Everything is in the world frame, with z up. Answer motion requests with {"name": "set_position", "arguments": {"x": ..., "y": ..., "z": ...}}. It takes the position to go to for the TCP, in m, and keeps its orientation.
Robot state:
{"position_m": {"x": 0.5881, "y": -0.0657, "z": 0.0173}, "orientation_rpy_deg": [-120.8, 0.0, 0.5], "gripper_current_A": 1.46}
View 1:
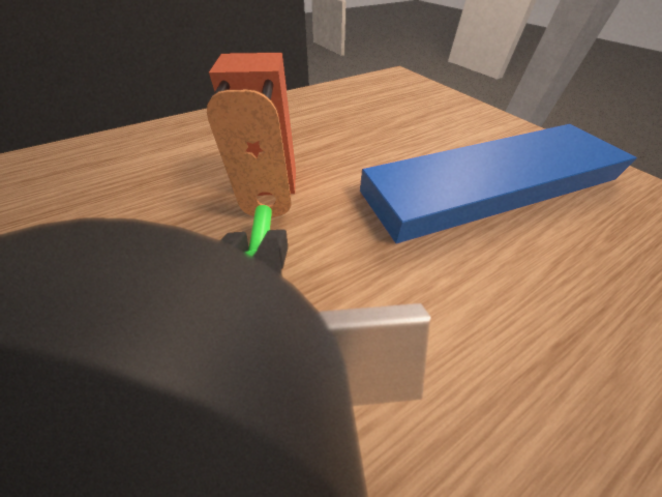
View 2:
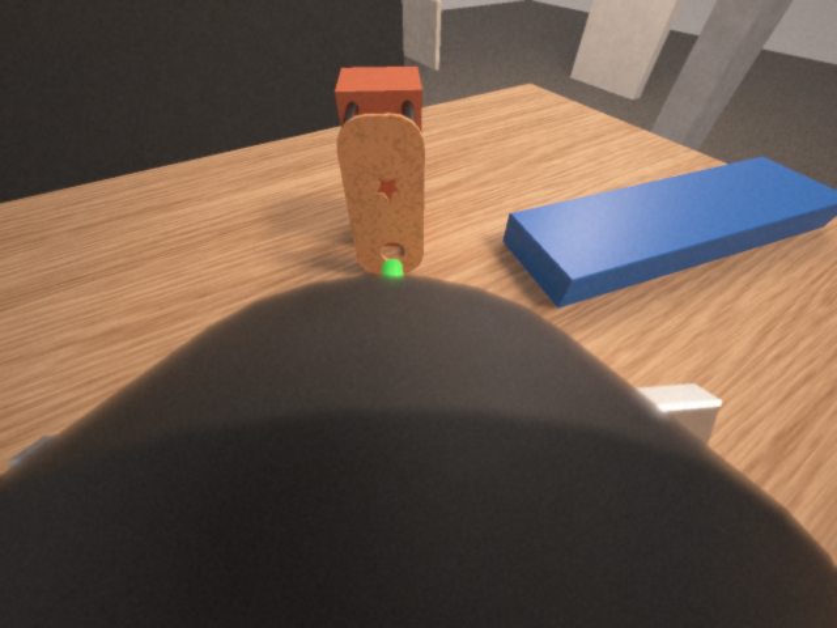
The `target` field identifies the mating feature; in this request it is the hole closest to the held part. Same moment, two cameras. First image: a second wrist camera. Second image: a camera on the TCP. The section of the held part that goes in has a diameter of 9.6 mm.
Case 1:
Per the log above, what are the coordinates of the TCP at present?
{"x": 0.5881, "y": -0.0657, "z": 0.0173}
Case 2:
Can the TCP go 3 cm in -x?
{"name": "set_position", "arguments": {"x": 0.5581, "y": -0.0657, "z": 0.0173}}
